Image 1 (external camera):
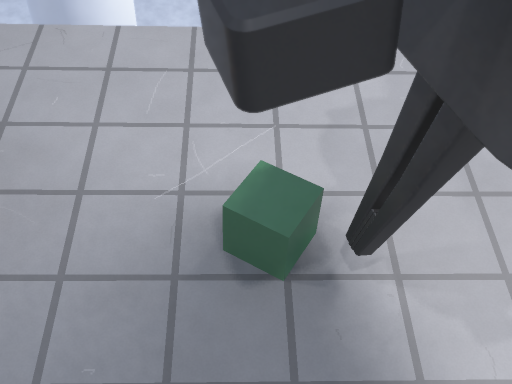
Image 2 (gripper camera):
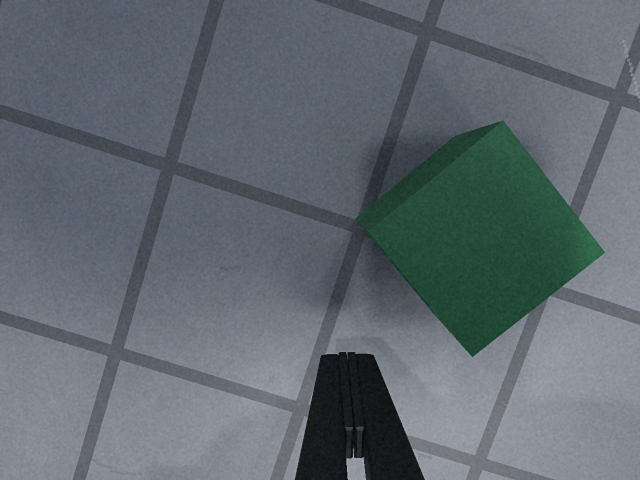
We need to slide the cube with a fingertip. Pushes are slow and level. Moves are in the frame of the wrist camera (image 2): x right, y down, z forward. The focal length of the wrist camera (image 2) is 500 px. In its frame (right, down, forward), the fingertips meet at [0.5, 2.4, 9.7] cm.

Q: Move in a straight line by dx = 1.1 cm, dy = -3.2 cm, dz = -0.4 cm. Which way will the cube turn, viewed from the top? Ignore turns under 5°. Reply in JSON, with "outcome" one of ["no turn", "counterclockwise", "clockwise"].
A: {"outcome": "clockwise"}

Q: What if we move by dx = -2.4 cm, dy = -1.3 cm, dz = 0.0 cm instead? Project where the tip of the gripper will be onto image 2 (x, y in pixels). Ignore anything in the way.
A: [224, 299]
